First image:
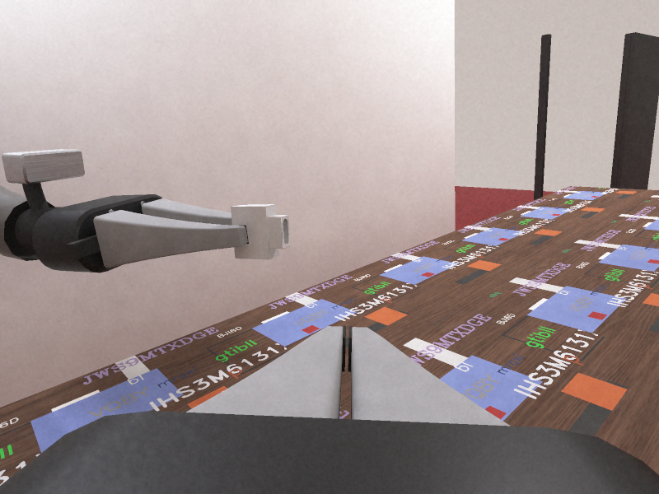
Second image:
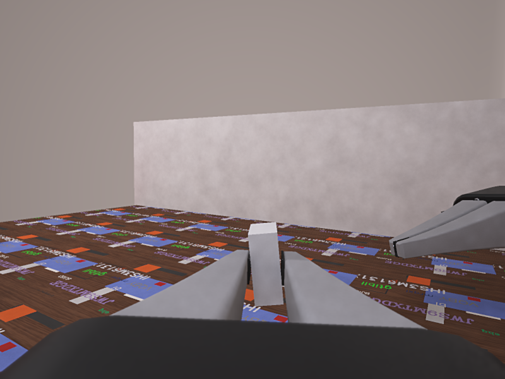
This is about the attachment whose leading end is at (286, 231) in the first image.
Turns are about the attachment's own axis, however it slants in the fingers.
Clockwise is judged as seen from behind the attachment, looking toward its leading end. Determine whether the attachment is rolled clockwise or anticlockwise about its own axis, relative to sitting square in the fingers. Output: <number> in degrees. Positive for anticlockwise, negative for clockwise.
7

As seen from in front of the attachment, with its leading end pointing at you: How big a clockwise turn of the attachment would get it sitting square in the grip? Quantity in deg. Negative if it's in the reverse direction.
-7

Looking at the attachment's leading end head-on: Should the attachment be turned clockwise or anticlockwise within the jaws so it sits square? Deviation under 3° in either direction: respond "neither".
Anticlockwise
